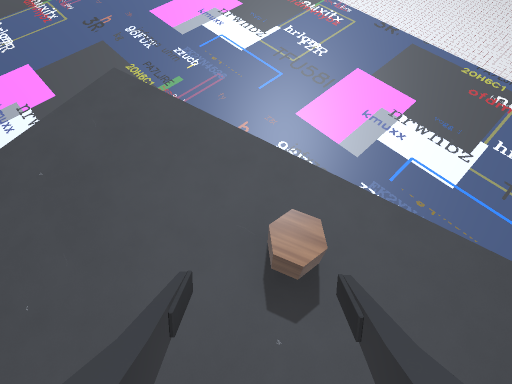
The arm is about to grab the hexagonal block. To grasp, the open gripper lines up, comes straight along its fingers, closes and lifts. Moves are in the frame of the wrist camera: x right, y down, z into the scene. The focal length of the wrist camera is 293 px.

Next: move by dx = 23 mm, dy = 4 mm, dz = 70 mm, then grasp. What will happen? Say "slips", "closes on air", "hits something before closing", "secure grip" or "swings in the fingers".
slips
